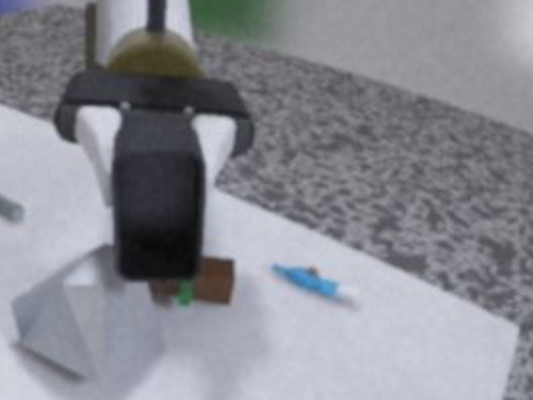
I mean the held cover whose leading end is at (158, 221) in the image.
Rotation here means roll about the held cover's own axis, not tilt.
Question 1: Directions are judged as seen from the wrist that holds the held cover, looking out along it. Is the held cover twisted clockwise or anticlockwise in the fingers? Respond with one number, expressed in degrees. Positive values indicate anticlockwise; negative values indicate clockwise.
-5
